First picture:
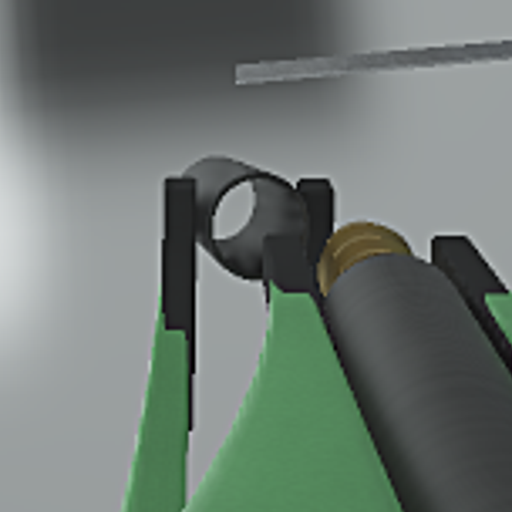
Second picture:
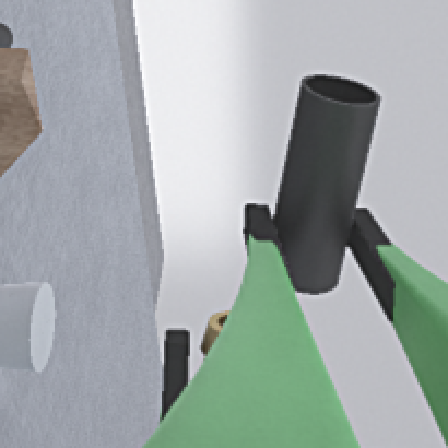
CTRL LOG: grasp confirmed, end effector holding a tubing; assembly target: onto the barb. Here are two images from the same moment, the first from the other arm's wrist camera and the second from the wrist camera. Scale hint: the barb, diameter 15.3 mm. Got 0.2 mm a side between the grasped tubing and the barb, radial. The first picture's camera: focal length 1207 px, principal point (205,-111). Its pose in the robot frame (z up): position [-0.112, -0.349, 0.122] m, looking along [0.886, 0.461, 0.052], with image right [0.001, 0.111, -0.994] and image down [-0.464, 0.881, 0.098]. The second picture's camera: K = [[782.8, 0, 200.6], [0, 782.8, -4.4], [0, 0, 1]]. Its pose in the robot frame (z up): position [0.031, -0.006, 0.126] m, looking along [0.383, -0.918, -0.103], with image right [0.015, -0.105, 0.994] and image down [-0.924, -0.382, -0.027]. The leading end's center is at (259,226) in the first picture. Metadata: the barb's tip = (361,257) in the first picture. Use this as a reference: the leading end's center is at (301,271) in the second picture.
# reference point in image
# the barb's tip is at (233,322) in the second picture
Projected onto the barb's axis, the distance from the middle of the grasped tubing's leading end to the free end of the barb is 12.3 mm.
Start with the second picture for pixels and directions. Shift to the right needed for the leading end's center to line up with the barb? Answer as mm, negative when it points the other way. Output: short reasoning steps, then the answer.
Leading end at (301,271), barb at (233,322)
Gap along the axis ≈ 12.3 mm
Pushed straight on, it lands at (298,322)
Its miss has a component of 64.8 px to the right
Scale that way ≈ 4.26 px/mm
Offset = 64.8 / 4.26 = 15.2 mm
Answer: -15.2

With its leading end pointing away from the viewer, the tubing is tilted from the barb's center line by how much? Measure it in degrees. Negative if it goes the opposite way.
10

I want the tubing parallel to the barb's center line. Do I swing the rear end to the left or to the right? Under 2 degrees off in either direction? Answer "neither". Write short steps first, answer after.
Leading end at (301,271)
30 mm back along its center line: (326,156)
If it were straight, that would be at (307,146)
The difference has a component of 18.1 px to the right
At about 4.38 px/mm, that's 18.1 / 4.38 = 4.1 mm
Its rear end leans asin(4.1 / 30) = 8° that way, so its leading end points to the left
Answer: left

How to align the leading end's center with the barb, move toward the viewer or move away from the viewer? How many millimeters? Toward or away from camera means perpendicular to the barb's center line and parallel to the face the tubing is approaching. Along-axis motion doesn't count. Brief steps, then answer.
The second picture: leading end at (301,271), barb at (233,322)
The first picture: leading end at (259,226), barb at (361,257)
Let g be the gap along the axis, d the offset away from the second picture's camera, and s the offset to the right in the second picture
s ≈ 15.2 mm
In the second picture it looks 12.1 mm out along the axis: 0.9 g + 0.43 d - 0.02 s = 12.1
In the first picture it looks 11.4 mm out along the axis: 0.35 g + 0.89 d + 0.3 s = 11.4
Solving: g = 12.4 mm, d = 2.8 mm
Answer: 2.8 mm toward
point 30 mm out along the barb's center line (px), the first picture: (335,202)
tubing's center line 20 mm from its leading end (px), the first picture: (238,214)
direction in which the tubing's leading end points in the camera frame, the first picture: [0.14, -0.16, -0.98]
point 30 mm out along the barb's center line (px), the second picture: (239,196)
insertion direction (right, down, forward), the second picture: [-0.04, 1.00, 0.05]
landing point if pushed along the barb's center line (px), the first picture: (264,250)

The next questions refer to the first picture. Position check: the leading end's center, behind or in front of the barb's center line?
in front
